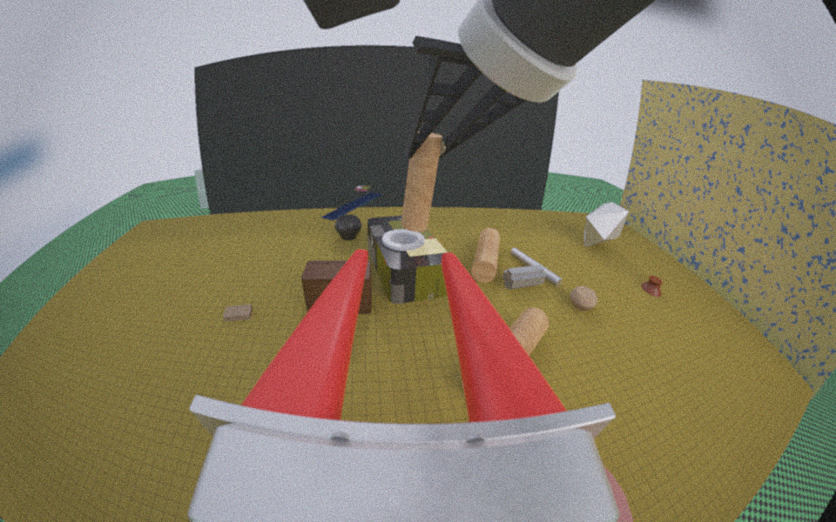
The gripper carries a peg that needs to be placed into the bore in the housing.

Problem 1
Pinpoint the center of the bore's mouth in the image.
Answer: (403, 237)
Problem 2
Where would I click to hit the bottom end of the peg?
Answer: (414, 225)
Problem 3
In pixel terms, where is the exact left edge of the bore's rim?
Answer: (390, 237)
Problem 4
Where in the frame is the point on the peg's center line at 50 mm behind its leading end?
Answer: (421, 177)
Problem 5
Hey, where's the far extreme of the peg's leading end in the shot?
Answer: (414, 220)
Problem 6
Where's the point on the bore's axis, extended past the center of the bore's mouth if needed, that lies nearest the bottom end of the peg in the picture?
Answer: (403, 226)
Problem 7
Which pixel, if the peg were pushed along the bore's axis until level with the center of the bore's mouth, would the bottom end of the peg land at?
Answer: (413, 237)
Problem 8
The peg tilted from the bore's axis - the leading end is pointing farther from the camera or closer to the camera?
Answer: farther
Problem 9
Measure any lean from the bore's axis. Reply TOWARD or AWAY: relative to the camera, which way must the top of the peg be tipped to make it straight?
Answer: AWAY
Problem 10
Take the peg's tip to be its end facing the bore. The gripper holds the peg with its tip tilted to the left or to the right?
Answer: The tip is tilted to the left.
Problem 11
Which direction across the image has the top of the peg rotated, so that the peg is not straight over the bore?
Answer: Right
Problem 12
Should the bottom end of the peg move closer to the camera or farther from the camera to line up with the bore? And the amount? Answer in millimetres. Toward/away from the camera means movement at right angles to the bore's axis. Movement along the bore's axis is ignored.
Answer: Unclear from this view: probably between 7.0 mm closer and 4.0 mm farther. A closer look or another angle would help.
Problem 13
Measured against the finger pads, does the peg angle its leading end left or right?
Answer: left
